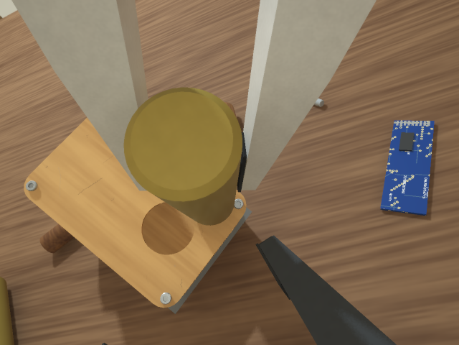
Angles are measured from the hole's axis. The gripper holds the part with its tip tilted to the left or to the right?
The tip is tilted to the right.
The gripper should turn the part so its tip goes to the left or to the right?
So the tip goes to the left.
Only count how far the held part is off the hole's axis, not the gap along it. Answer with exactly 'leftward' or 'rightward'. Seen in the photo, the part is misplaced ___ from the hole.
rightward
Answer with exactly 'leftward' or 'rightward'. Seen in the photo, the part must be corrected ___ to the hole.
leftward
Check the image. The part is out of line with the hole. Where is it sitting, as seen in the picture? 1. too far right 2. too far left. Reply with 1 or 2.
1
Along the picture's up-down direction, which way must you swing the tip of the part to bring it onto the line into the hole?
Downward
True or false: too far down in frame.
False
